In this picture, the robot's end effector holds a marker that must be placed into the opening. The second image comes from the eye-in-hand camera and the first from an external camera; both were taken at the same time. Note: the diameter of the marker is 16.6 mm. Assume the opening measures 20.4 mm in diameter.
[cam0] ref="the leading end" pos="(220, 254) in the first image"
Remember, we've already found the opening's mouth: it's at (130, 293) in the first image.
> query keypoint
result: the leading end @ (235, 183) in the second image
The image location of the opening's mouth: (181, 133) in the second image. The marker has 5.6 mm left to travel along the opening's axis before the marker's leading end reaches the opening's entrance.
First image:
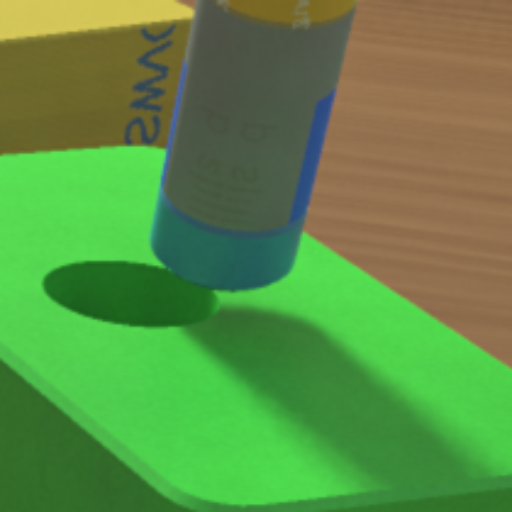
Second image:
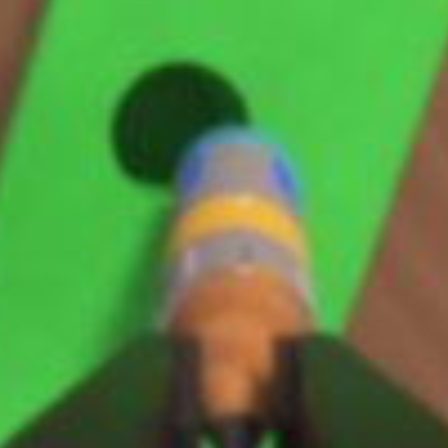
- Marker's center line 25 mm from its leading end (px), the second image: (235, 239)
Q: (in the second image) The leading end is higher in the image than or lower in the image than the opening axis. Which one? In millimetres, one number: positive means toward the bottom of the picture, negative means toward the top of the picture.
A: 6.6
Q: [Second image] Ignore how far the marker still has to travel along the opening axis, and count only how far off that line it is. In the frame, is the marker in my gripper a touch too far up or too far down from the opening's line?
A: down
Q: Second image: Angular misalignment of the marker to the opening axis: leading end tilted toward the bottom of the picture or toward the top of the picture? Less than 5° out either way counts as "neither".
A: Up
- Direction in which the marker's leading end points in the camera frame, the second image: [0.01, -0.39, 0.92]
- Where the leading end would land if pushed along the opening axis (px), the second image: (228, 179)
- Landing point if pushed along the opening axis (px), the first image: (213, 300)
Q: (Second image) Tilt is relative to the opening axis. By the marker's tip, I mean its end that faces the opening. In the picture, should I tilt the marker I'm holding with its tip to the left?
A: Yes
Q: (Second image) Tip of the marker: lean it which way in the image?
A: Left
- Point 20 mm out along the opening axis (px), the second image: (202, 144)
